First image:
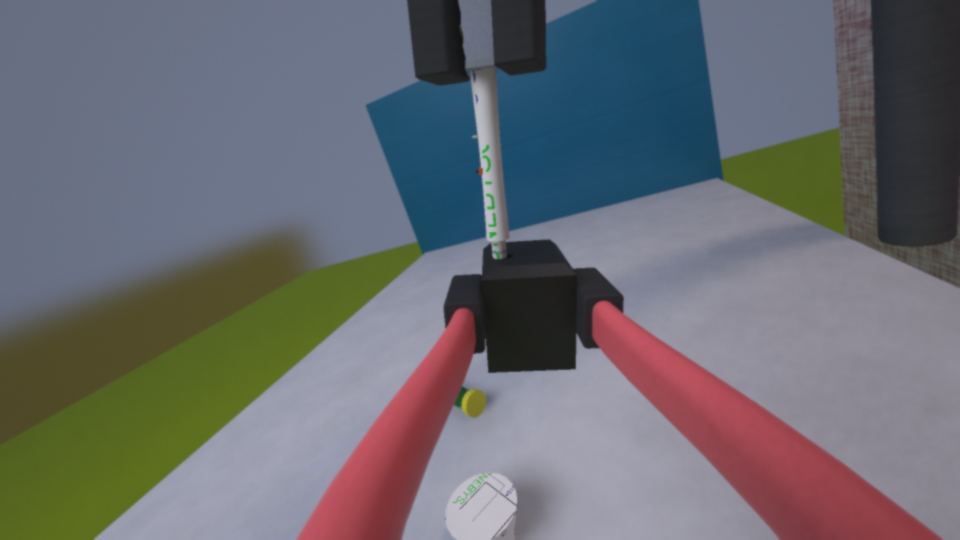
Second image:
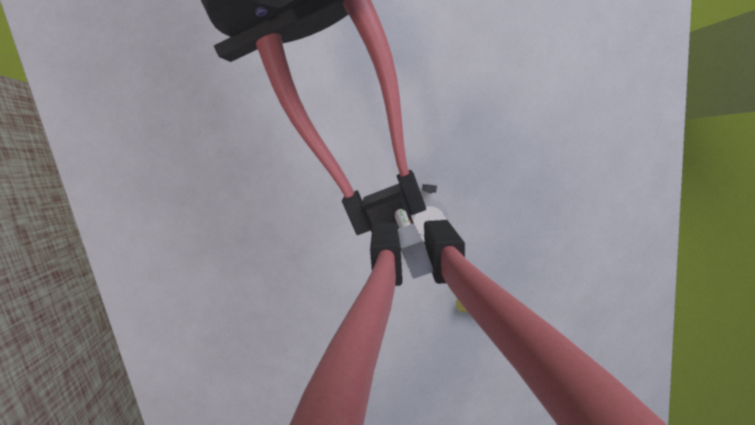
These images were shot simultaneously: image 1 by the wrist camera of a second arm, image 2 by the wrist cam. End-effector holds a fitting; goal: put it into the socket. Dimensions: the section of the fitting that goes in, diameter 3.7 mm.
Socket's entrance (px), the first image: [504, 256]
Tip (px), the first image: [499, 256]
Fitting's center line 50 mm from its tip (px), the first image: [479, 38]
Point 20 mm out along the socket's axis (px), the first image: [500, 178]
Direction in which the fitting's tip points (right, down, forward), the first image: [0.11, 0.94, 0.32]
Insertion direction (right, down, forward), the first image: [0.08, 0.95, 0.30]
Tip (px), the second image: [399, 212]
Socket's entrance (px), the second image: [397, 215]
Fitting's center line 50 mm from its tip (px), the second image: [412, 246]
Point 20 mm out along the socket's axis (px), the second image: [400, 227]
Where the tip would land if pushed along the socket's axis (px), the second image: [399, 212]
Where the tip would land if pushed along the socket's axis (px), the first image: [500, 257]
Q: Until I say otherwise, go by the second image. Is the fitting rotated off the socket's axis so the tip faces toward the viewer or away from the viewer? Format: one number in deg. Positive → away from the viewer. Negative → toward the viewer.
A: +1.2
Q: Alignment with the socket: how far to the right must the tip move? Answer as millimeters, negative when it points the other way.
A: -1.1
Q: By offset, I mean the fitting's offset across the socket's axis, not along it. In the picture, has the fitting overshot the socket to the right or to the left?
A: It has overshot to the right.
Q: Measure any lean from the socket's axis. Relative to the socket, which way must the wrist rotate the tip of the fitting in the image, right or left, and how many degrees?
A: Right, 1.9 degrees
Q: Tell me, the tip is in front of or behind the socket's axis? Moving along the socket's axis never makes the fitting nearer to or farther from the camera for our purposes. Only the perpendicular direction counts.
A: In front
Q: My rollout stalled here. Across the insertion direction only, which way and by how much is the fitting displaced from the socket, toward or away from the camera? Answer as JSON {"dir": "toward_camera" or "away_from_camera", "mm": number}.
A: {"dir": "toward_camera", "mm": 1.2}
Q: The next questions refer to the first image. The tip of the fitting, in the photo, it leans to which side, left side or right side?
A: right
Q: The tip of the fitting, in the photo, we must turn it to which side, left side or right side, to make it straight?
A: left
